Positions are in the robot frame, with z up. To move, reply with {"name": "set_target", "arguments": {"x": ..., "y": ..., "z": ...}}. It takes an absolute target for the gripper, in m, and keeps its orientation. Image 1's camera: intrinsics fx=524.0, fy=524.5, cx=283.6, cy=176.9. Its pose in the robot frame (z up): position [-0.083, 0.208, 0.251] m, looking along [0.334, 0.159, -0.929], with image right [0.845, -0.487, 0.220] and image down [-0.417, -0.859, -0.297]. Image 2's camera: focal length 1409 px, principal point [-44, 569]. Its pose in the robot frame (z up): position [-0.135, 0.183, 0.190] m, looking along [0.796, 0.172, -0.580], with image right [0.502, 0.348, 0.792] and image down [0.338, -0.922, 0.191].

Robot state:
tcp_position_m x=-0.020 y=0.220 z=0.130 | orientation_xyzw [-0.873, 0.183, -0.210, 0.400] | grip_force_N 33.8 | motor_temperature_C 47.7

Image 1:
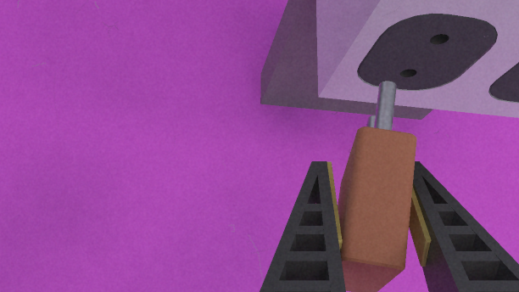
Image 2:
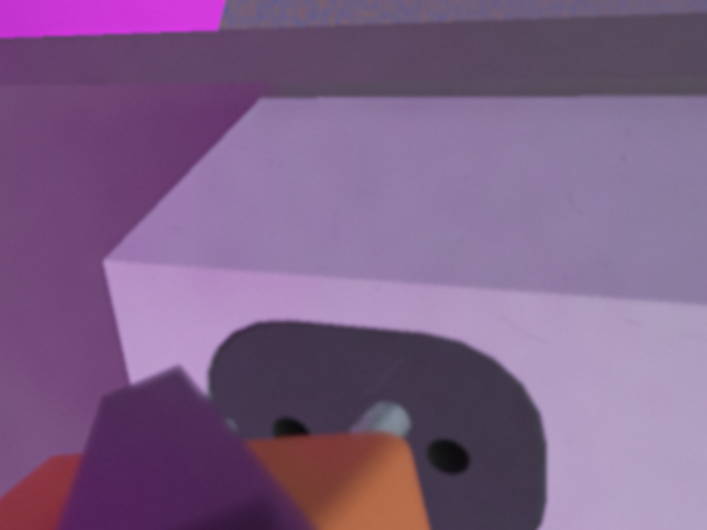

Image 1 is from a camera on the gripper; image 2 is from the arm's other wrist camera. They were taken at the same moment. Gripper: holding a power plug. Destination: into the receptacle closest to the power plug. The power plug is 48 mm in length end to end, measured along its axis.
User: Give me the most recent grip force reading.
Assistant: 33.8 N
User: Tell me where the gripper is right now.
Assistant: x=-0.020 y=0.220 z=0.130
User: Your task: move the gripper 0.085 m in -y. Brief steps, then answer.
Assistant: Now at x=-0.020 y=0.220 z=0.130
Move by x=0.000 y=-0.085 z=0.000
x: -0.020 + 0.000 = -0.020
y: 0.220 - 0.085 = 0.135
z: 0.130 + 0.000 = 0.130
=> {"name": "set_target", "arguments": {"x": -0.020, "y": 0.135, "z": 0.130}}
